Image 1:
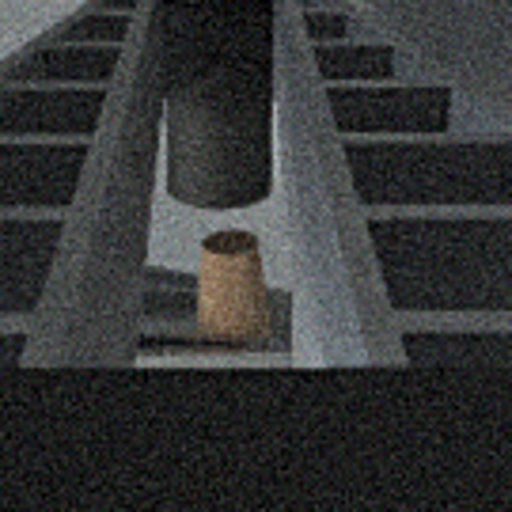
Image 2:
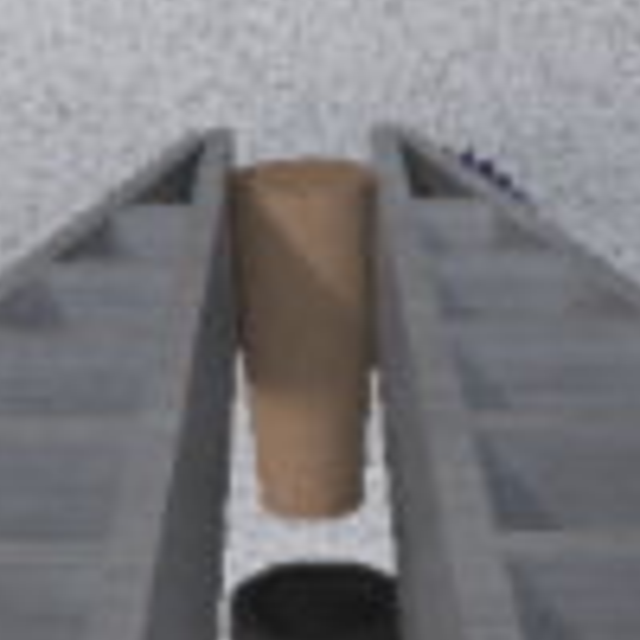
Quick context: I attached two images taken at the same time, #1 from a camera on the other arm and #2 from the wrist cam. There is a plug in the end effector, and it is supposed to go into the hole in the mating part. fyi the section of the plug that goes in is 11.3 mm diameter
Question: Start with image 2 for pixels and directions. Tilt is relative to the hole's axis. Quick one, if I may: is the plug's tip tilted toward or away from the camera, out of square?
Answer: Toward
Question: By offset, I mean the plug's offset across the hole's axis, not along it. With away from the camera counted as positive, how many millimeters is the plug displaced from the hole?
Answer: 1.6 mm
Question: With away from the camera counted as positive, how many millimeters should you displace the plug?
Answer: -1.6 mm
